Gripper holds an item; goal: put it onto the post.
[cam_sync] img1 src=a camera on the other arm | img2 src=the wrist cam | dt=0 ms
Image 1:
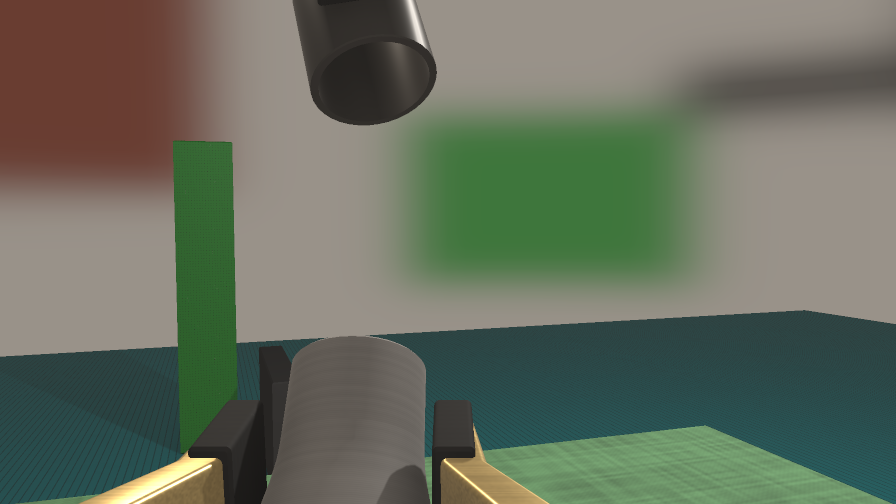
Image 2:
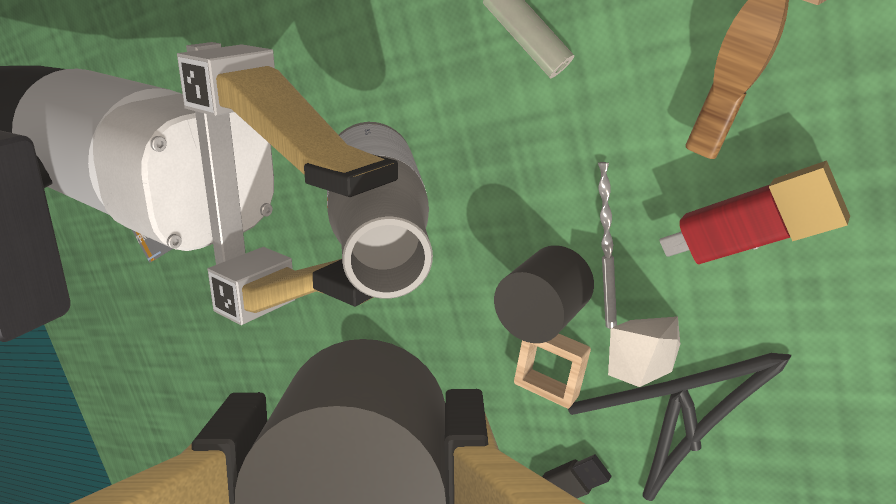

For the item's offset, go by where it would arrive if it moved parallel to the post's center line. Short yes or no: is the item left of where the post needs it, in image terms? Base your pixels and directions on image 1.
Yes
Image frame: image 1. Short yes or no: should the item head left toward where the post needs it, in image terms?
No
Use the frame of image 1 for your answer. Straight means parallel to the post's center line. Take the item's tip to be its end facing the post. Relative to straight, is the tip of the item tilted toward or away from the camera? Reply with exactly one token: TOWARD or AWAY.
AWAY
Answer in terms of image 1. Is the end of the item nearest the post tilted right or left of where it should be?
right
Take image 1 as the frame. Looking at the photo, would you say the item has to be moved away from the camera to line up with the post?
Yes
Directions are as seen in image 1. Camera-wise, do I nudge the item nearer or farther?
farther
